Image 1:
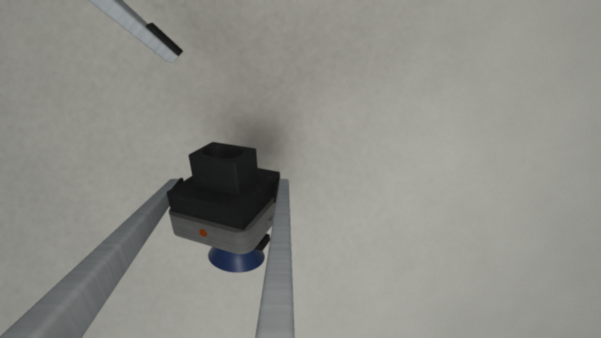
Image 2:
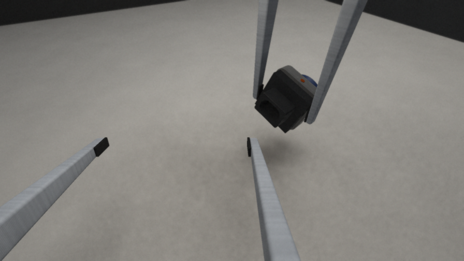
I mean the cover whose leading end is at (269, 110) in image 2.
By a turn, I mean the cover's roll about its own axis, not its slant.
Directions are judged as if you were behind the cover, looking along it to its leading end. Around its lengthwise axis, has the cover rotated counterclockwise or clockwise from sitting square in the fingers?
counterclockwise
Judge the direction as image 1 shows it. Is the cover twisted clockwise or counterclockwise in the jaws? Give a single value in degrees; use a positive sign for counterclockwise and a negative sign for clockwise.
-21
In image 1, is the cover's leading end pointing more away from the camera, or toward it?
toward
